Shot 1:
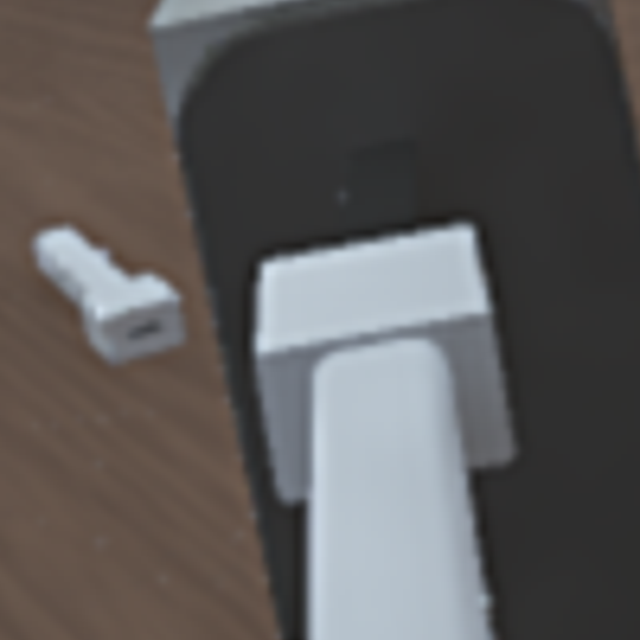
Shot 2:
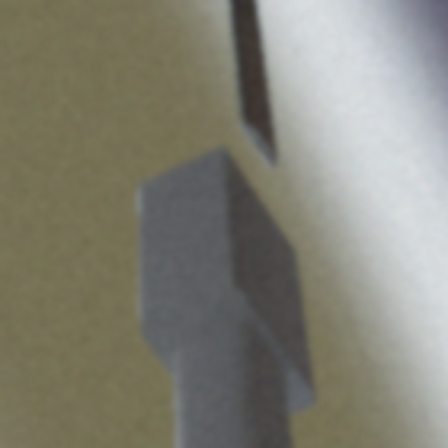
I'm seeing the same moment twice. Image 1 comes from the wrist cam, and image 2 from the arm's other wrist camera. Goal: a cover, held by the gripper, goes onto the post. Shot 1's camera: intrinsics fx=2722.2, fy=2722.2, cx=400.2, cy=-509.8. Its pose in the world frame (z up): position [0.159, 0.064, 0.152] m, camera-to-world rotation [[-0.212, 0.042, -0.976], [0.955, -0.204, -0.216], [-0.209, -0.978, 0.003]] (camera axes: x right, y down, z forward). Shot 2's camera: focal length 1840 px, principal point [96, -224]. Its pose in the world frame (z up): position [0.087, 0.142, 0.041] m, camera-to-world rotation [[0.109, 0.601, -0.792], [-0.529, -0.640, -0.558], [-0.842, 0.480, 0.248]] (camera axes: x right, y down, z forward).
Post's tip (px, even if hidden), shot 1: [374, 337]
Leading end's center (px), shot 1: [377, 310]
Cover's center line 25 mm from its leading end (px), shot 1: [387, 435]
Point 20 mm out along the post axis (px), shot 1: [370, 430]
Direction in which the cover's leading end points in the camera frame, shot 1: [-0.03, -0.01, 1.00]
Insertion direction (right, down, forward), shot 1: [0.00, 0.00, 1.00]
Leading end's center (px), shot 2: [217, 219]
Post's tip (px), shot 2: [259, 146]
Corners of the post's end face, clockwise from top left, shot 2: [238, 126], [248, 121], [280, 165], [271, 170]
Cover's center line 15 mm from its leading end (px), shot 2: [226, 326]
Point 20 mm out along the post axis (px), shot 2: [276, 284]
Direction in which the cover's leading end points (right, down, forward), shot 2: [0.01, -0.42, 0.91]
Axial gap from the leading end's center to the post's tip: 10 mm
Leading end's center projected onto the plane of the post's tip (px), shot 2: [212, 156]
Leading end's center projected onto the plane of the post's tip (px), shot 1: [379, 271]

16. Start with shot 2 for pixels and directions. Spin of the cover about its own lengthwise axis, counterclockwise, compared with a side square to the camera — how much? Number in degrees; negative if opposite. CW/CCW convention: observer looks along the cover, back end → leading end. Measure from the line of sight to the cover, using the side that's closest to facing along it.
25

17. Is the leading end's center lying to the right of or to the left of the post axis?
Left

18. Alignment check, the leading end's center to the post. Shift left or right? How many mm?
Right, 5 mm

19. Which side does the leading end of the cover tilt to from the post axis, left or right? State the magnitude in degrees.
0°

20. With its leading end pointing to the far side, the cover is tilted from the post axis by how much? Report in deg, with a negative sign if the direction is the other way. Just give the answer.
2

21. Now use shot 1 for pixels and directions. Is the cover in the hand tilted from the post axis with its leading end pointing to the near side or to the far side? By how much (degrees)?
0°

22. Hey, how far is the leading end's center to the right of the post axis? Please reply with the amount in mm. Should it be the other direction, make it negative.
0
